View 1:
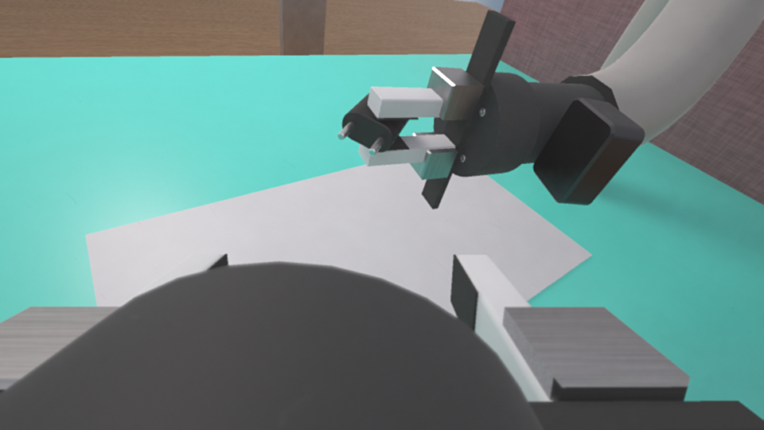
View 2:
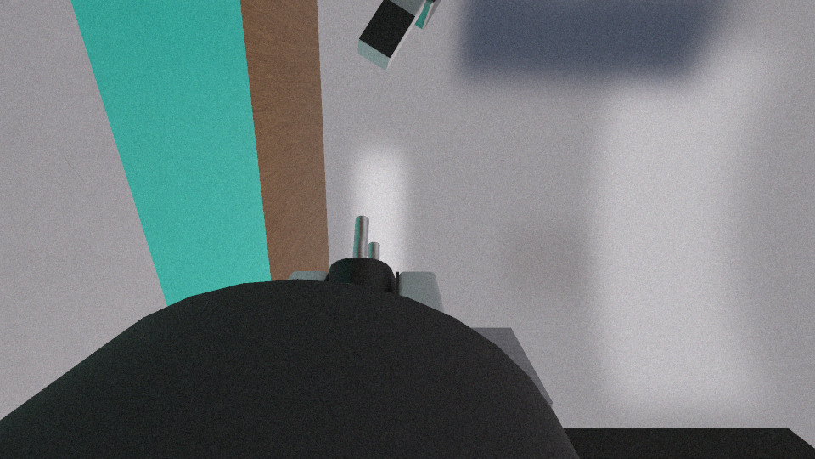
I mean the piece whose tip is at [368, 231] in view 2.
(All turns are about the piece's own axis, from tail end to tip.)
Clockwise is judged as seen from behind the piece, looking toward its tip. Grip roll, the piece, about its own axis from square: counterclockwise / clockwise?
counterclockwise
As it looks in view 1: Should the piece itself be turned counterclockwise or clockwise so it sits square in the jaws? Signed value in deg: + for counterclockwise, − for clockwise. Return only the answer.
8
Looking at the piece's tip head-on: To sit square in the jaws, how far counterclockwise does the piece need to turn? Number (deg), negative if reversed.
8
